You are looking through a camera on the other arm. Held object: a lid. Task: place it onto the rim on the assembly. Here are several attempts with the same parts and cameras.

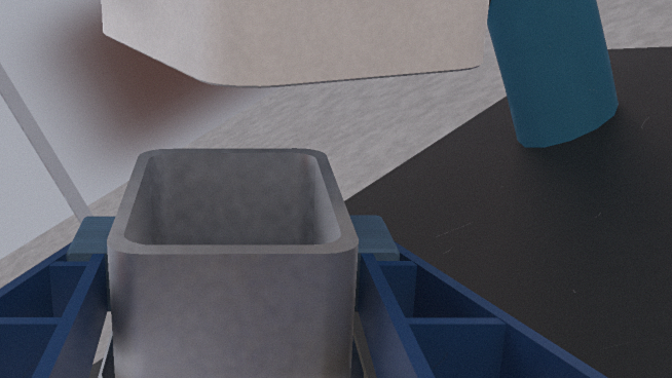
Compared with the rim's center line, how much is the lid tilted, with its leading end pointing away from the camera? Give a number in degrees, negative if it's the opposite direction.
0
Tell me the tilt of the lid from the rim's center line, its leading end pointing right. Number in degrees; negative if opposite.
0
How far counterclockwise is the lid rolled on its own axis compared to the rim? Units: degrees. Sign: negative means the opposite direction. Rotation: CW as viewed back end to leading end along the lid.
23
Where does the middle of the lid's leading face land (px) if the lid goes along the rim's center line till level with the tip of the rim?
(267, 198)
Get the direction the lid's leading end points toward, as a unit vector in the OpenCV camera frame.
[0.01, 0.93, 0.38]

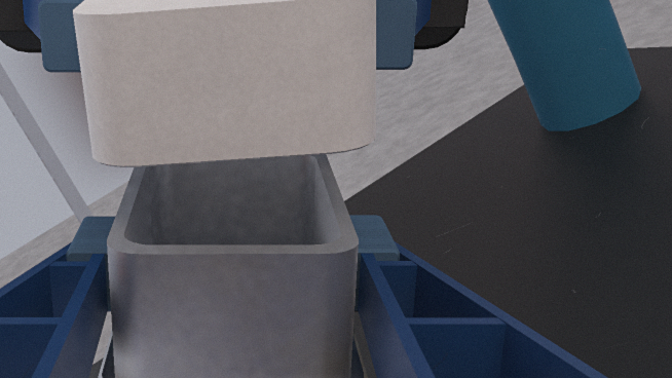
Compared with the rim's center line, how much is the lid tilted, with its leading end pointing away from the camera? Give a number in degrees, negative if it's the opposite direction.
1
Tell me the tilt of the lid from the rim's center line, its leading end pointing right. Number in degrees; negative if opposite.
4
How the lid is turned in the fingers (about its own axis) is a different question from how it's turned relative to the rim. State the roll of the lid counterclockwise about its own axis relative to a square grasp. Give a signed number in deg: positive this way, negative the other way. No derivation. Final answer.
0
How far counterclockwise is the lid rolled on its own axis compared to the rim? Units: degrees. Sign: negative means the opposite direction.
0
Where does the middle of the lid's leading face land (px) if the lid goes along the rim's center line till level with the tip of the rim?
(232, 185)
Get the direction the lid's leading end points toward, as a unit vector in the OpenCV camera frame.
[0.08, 0.91, 0.40]

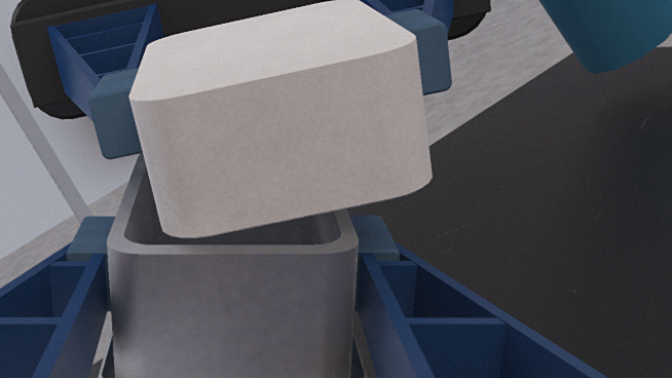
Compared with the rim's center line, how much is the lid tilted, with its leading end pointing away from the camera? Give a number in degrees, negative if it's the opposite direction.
1
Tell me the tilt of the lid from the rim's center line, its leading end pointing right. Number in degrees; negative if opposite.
11
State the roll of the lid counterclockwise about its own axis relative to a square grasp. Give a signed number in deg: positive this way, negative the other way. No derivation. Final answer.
1
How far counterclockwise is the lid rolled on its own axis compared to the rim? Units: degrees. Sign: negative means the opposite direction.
2
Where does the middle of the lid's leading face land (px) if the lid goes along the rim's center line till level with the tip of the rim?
(281, 182)
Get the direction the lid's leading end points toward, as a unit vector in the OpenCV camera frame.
[0.21, 0.90, 0.38]

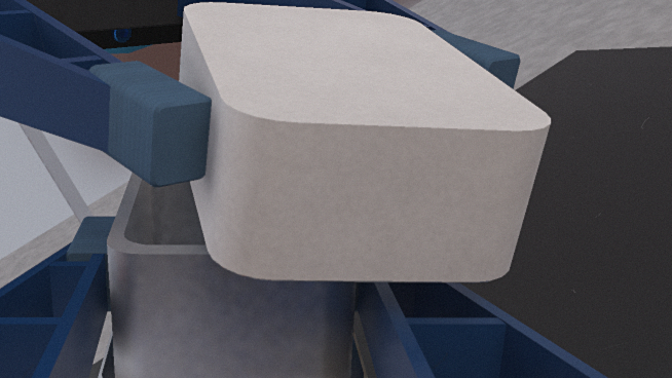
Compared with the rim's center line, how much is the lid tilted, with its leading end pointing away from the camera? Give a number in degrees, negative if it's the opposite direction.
6
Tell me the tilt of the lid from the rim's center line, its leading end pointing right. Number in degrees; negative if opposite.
-6
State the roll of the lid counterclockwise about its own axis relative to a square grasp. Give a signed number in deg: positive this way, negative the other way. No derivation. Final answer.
-28
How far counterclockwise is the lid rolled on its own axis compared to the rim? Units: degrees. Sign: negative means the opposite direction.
9
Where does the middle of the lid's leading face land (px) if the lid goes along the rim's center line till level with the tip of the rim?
(318, 214)
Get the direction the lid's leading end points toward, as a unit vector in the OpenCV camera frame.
[-0.08, 0.88, 0.47]

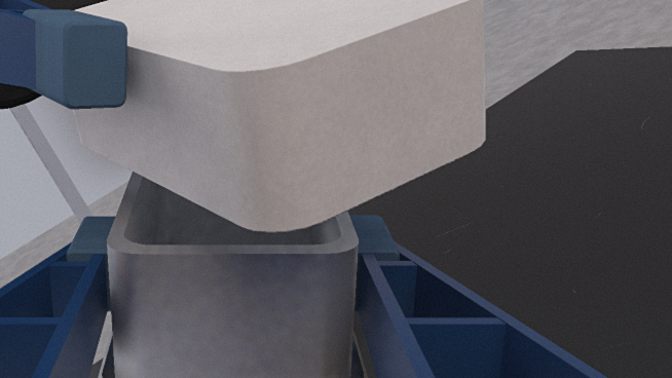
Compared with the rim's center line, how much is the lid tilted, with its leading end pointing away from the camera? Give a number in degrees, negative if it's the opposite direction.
6
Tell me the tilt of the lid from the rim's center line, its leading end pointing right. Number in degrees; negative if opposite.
9
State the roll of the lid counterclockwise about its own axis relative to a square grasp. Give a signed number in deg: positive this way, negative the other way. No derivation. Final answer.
3
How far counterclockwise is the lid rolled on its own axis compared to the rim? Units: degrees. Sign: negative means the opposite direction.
34
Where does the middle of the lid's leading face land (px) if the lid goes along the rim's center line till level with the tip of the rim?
(262, 207)
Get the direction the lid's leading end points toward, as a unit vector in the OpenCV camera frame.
[0.16, 0.87, 0.47]

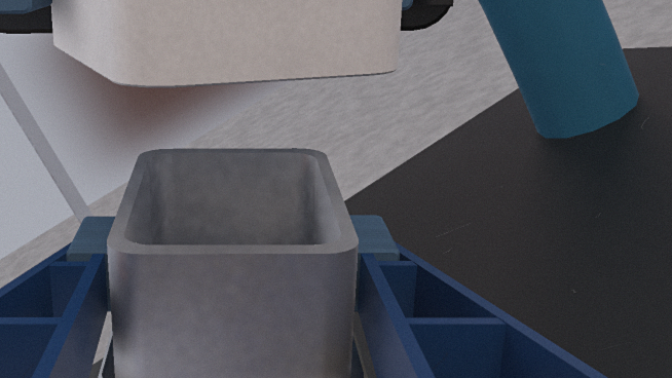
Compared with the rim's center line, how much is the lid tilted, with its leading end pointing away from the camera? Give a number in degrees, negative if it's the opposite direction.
-2
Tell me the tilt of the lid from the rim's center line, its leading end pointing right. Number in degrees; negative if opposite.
0
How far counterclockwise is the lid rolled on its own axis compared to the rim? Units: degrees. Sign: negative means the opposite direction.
20
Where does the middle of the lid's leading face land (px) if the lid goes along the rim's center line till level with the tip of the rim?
(206, 192)
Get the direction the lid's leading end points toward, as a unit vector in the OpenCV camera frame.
[0.01, 0.94, 0.34]

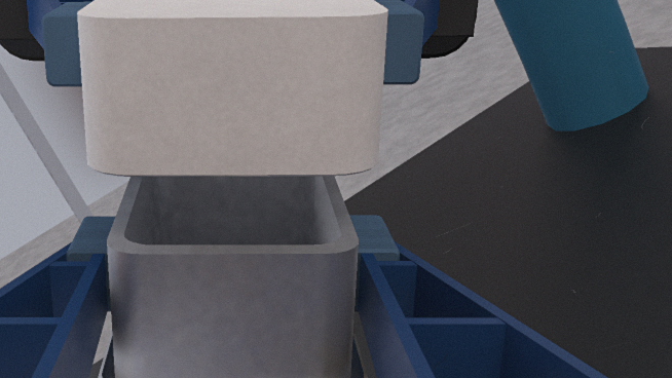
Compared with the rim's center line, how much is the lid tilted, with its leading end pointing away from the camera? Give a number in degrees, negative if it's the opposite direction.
0
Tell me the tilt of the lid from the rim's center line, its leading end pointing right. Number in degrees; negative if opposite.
0
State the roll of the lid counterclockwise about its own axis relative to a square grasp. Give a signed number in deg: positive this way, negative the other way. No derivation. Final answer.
0
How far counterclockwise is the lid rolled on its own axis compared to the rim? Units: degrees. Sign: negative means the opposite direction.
0
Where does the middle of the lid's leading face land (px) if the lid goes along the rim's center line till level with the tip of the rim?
(232, 191)
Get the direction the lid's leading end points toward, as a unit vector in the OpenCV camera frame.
[0.01, 0.93, 0.38]
